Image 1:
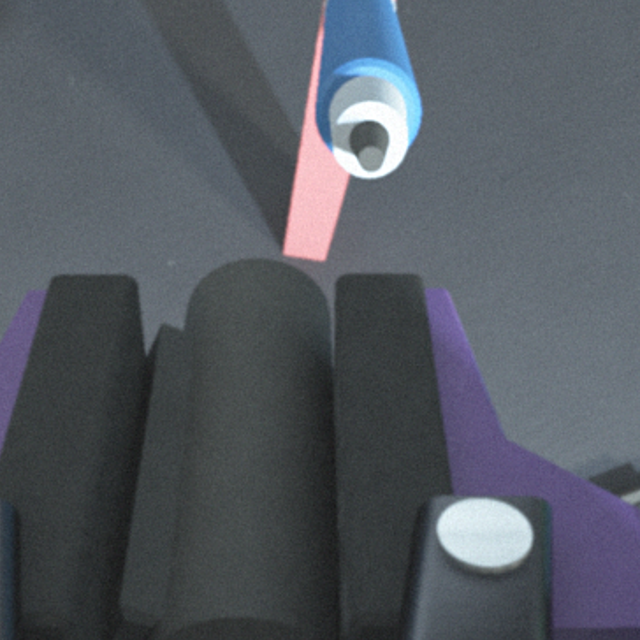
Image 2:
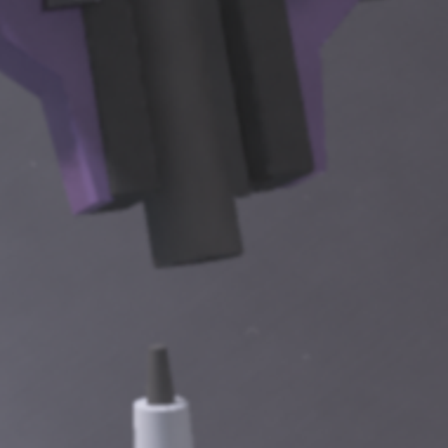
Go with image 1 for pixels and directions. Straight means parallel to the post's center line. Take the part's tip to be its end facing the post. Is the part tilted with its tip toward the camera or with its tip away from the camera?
It's tilted 13.8° with its tip toward the camera.
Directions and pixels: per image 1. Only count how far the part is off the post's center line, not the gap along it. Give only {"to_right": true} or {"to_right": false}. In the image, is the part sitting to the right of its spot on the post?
{"to_right": false}
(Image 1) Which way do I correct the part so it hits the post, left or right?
right
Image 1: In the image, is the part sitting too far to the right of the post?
No
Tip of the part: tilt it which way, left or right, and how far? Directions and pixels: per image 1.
2.8° to the right
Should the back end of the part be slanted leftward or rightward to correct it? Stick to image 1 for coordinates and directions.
It should be slanted leftward.
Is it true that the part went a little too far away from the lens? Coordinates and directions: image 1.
Yes
